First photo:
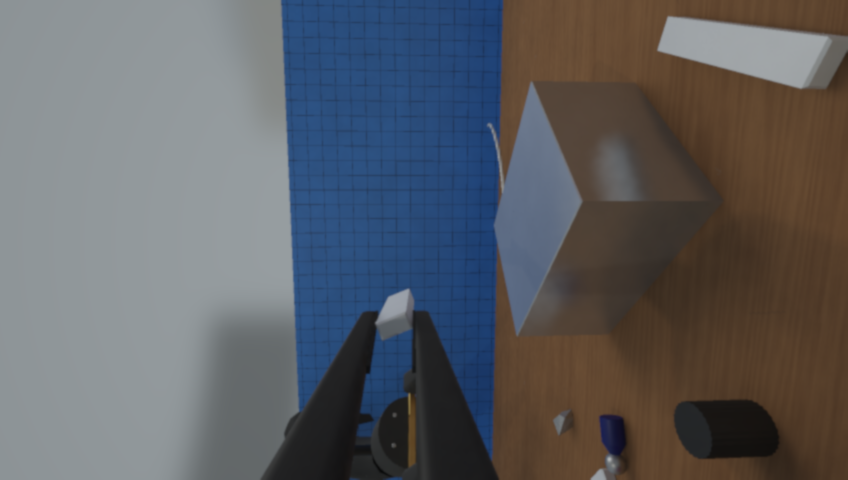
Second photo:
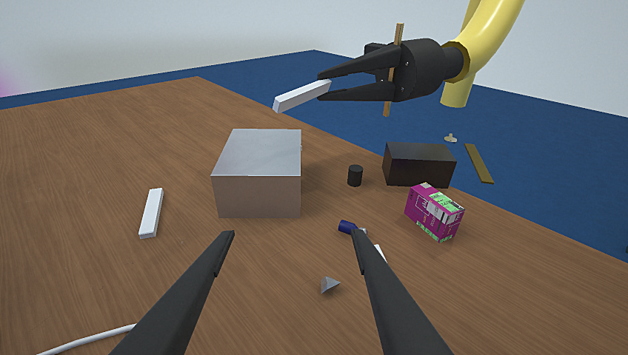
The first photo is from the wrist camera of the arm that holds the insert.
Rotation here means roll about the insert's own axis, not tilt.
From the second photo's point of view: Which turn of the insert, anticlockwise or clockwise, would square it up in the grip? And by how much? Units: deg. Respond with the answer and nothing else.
anticlockwise, 22°

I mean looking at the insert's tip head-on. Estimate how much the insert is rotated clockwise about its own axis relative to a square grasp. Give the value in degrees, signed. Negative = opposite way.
22

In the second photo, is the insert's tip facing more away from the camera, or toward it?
toward
